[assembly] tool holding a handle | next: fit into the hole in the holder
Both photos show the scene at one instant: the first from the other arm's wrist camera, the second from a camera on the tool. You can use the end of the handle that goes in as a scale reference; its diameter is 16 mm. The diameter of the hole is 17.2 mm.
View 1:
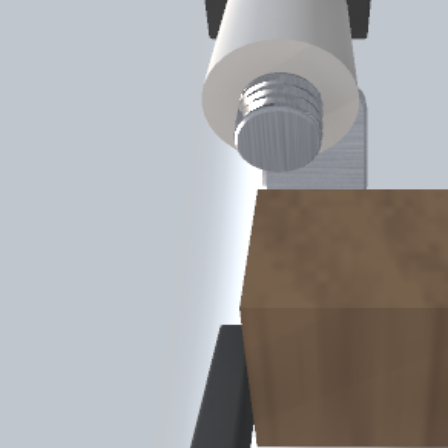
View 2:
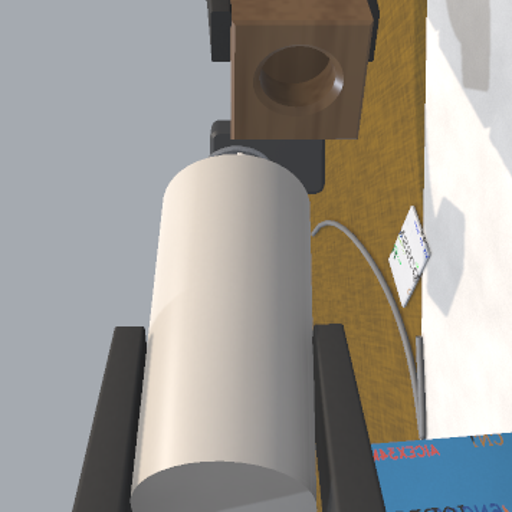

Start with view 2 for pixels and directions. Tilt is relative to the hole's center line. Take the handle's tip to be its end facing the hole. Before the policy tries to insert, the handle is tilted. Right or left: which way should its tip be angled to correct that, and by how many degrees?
Left, 2.4 degrees
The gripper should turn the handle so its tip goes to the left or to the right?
So the tip goes to the left.
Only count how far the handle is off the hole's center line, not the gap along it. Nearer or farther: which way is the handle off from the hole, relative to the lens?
Farther
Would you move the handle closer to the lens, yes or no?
Yes
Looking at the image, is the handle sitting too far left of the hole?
Yes
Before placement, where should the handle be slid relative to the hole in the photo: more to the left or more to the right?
It should be slid more to the right.
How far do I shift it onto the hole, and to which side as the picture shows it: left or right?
14.6 mm to the right
